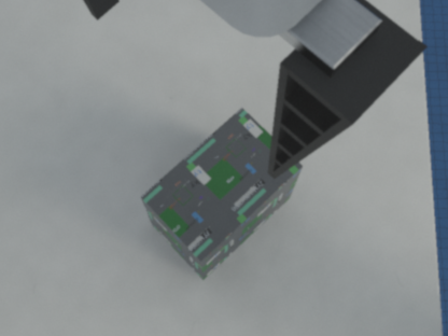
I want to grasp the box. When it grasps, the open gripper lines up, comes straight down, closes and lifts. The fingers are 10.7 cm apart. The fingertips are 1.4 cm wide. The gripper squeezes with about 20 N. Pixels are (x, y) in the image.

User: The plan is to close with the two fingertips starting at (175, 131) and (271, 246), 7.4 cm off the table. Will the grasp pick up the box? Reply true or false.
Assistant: true
